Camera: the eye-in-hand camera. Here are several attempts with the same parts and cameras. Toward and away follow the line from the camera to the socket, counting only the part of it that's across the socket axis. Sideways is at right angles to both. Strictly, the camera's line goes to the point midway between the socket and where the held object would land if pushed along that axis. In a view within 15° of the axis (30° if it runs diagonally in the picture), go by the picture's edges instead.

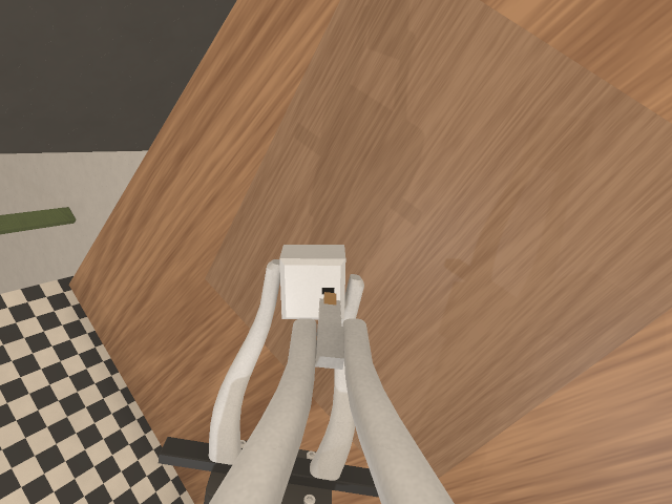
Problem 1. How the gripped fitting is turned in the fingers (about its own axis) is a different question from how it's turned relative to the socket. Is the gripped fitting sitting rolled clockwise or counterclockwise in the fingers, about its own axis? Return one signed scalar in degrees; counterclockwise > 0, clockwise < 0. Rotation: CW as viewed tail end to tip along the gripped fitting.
-7

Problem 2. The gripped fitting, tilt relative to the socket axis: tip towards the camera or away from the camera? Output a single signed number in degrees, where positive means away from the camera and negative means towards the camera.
0

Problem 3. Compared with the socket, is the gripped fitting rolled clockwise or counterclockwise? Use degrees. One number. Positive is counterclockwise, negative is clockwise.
-7

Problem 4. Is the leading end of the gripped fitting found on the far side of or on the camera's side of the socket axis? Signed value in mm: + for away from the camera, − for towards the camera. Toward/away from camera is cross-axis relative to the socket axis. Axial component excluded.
-8.6
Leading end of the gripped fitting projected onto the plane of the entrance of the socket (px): (329, 268)
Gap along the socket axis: 20.5 mm

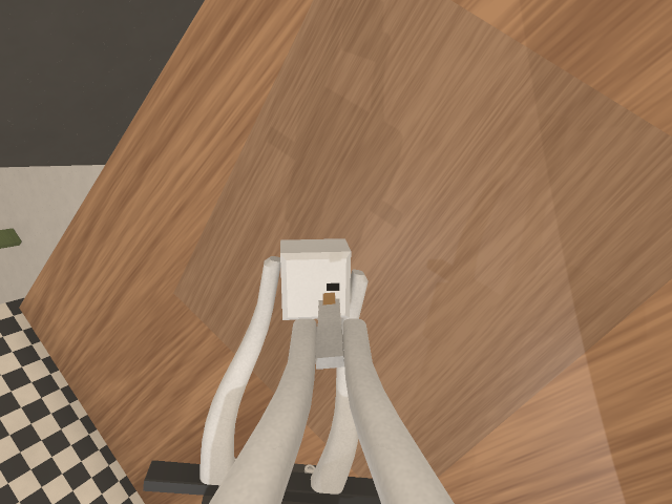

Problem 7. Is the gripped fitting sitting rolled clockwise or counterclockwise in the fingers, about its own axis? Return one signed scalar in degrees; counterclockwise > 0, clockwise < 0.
6

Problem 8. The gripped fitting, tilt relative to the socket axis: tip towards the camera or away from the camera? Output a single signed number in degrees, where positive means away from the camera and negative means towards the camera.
-1

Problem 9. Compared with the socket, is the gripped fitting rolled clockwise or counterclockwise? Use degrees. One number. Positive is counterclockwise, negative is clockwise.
6

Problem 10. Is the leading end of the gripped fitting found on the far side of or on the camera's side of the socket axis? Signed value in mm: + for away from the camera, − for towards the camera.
-3.1
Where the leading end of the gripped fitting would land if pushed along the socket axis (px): (325, 279)
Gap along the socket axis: 12.2 mm

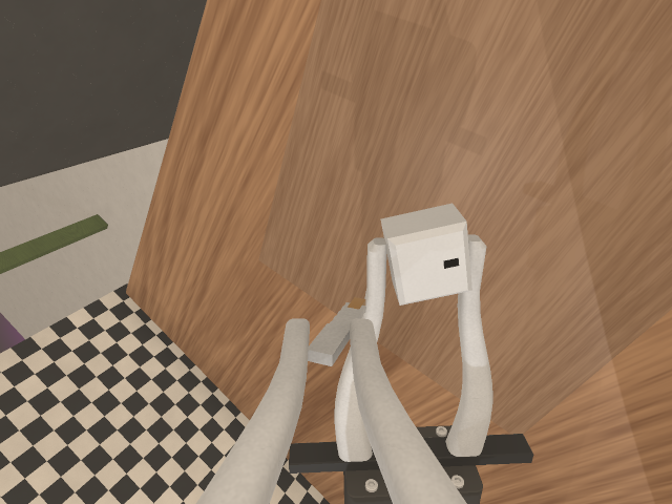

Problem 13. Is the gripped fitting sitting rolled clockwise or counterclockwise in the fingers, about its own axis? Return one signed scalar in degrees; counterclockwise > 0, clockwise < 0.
-2

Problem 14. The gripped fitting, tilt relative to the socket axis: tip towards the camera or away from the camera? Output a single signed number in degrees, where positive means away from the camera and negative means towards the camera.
18

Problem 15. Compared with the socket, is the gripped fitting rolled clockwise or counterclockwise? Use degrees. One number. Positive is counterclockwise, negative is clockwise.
-14

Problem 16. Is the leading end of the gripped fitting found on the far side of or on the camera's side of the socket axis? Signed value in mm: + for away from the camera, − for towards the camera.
0.3
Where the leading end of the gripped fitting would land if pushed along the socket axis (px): (359, 295)
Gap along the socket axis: 2.8 mm

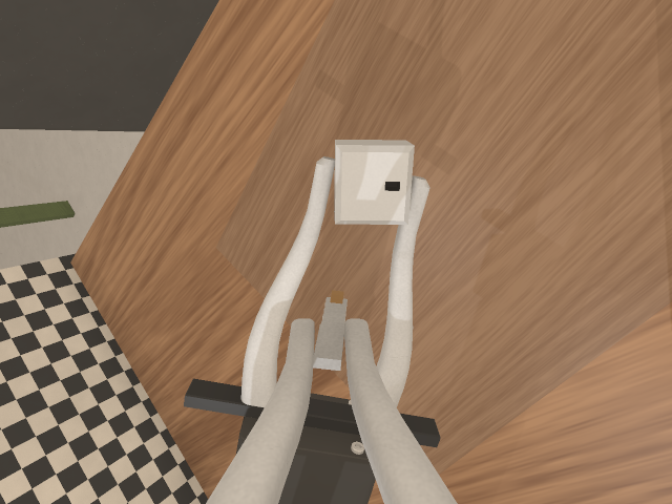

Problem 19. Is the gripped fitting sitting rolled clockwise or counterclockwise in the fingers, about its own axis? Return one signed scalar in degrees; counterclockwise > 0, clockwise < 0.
-3

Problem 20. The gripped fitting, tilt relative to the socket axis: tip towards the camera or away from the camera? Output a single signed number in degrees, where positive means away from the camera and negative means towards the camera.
0

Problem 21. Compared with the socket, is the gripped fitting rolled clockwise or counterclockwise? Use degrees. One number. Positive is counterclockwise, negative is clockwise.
-3

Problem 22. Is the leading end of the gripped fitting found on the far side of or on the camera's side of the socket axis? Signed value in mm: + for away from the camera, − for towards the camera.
24.7
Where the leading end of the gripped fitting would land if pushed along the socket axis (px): (337, 278)

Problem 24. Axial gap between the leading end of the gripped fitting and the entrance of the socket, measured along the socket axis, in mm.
Hard to tell when looking along the axis: about 4 to 18 mm. A side view would help.

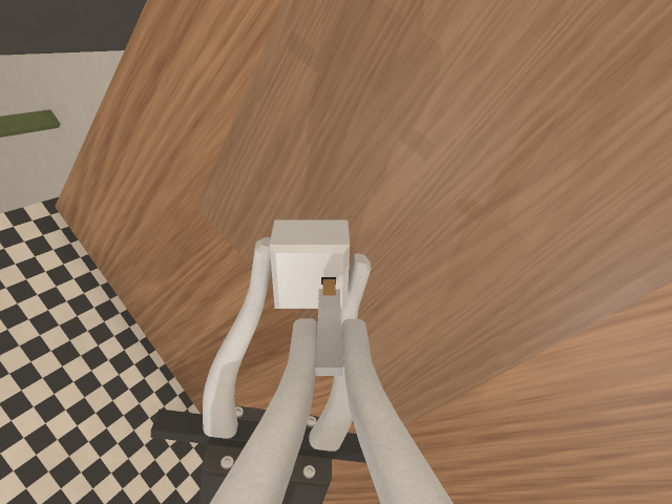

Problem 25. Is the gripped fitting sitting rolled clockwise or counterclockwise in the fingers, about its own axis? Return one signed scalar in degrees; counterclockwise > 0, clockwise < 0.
0

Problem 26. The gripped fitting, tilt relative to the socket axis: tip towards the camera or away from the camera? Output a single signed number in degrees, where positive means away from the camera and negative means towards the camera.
0

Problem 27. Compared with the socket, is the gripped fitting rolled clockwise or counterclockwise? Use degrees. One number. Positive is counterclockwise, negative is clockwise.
0

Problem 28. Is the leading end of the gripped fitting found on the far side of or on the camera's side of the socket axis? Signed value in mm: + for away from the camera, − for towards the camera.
-0.1
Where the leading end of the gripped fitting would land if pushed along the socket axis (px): (329, 280)
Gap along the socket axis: 0.6 mm

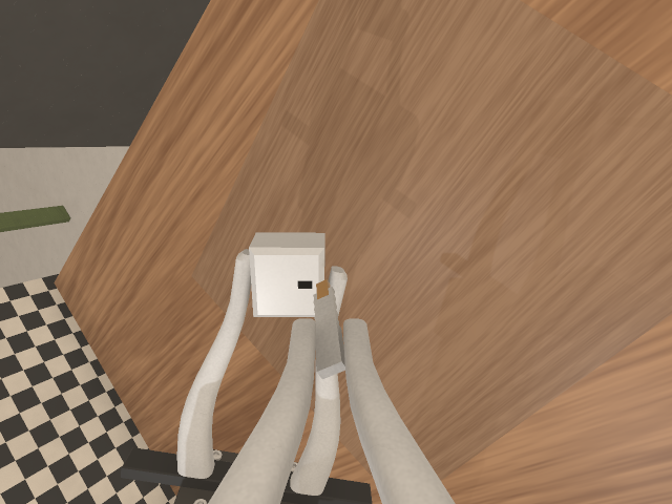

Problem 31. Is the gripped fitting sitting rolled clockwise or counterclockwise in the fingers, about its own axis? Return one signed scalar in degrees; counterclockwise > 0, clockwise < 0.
27

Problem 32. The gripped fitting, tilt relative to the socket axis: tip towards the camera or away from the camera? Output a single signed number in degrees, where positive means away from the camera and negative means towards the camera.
-11

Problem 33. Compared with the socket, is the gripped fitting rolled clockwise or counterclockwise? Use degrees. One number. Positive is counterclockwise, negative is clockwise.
27

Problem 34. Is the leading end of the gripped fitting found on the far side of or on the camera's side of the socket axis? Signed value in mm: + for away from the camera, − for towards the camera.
-3.1
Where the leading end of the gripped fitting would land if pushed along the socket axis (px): (323, 276)
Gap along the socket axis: 4.9 mm
